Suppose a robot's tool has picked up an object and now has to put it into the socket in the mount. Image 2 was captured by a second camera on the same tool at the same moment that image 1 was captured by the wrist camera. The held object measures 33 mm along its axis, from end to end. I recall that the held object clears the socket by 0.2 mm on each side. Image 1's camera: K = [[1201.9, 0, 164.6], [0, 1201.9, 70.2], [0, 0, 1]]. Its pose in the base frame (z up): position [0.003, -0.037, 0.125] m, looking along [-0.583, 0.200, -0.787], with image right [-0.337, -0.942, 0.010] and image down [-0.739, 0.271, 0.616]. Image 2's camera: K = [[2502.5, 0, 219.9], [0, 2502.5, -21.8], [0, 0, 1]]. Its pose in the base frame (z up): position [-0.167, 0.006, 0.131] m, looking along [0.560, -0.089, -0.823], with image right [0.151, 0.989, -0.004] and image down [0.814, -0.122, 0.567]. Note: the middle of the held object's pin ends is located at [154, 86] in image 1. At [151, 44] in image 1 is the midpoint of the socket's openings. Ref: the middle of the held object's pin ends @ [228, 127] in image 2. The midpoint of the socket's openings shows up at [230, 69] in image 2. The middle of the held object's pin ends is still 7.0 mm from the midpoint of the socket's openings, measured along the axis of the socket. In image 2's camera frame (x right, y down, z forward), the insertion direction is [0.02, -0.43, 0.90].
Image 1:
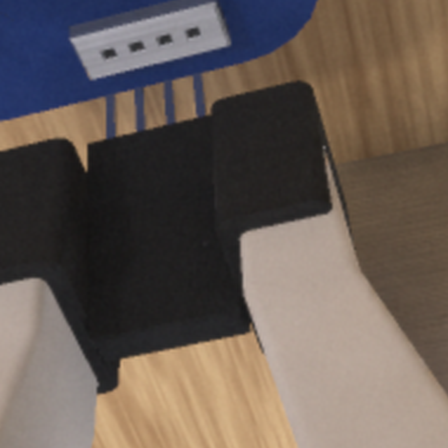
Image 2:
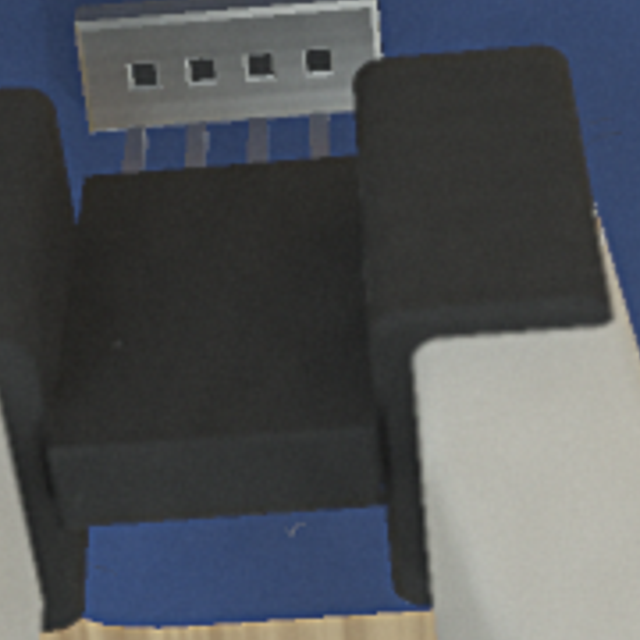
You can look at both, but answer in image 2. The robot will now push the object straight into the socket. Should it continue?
Yes. It's lined up and straight, so slide it straight in.
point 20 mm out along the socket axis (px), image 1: [159, 175]
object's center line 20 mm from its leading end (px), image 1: [163, 228]
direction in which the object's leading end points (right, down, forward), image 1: [-0.05, -0.73, 0.69]
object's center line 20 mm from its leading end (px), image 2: [221, 322]
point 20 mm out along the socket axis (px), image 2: [224, 246]
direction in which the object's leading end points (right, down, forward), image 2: [0.02, -0.43, 0.90]
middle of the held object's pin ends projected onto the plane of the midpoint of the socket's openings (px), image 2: [230, 70]
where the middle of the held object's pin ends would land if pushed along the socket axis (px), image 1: [151, 43]
